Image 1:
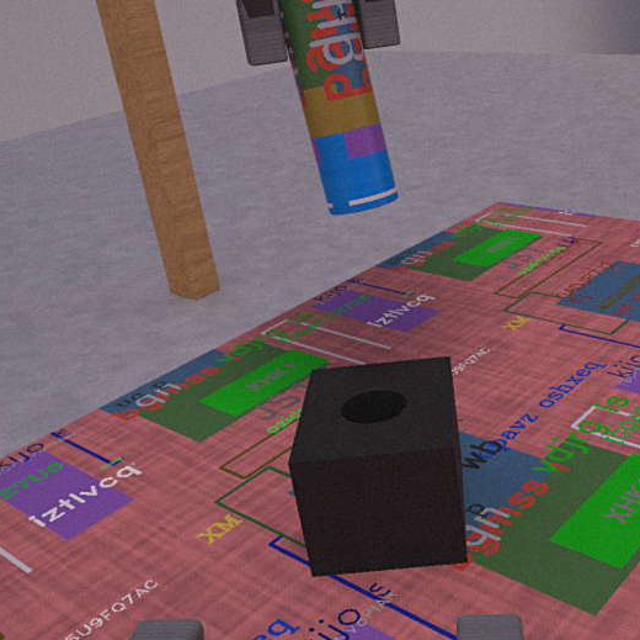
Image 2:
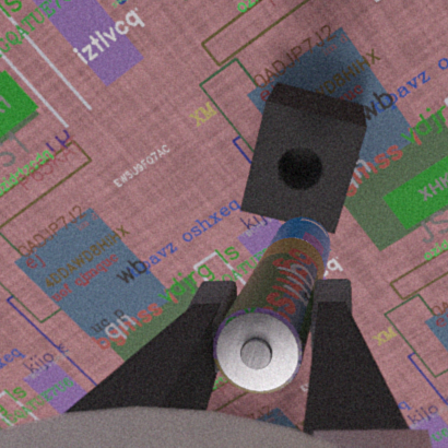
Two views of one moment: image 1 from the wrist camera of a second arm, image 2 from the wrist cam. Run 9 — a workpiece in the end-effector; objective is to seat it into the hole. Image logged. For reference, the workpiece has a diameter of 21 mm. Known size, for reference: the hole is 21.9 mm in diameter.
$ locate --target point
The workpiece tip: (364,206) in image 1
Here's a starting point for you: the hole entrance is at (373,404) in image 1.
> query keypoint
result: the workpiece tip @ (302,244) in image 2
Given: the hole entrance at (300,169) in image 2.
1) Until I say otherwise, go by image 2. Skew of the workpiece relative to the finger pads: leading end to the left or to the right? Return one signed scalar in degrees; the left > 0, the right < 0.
-4
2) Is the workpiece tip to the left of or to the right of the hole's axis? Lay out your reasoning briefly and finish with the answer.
Leading end at (302,244), hole at (300,169)
Gap along the axis ≈ 68.0 mm
Pushed straight in, it lands at (312,174)
Its miss has a component of 13.2 px to the right
Scale that way ≈ 2.01 px/mm
Offset = 13.2 / 2.01 = 6.6 mm
Final answer: Right
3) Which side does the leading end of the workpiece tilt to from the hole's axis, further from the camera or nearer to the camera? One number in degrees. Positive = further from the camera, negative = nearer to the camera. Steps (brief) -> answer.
Leading end at (302,244)
50 mm back along its center line: (274,309)
If it were straight, that would be at (288,339)
The difference has a component of 24.9 px nearer to the camera
At about 3.11 px/mm, that's 24.9 / 3.11 = 8.0 mm
Its rear end leans asin(8.0 / 50) = 9° that way, so its leading end points further from the camera
Final answer: +9
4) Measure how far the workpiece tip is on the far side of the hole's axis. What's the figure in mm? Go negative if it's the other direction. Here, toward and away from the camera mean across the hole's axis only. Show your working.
Image 2: leading end at (302,244), hole at (300,169)
Image 1: leading end at (364,206), hole at (373,404)
Let g be the gap along the axis, d the offset away from image 2's camera, and s the offset to the right in image 2
s ≈ 6.6 mm
In image 2 it looks 26.9 mm out along the axis: 0.38 g + 0.93 d - 0.03 s = 26.9
In image 1 it looks 58.3 mm out along the axis: 0.87 g - 0.49 d - 0.03 s = 58.3
Solving: g = 68.0 mm, d = 1.4 mm
Final answer: +1.4
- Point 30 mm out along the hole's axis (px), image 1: (360,322)
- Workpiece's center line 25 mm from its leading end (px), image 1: (343,121)
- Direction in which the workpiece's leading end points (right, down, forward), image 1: [0.21, 0.93, 0.29]
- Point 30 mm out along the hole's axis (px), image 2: (294,194)
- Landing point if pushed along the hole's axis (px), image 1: (393,404)
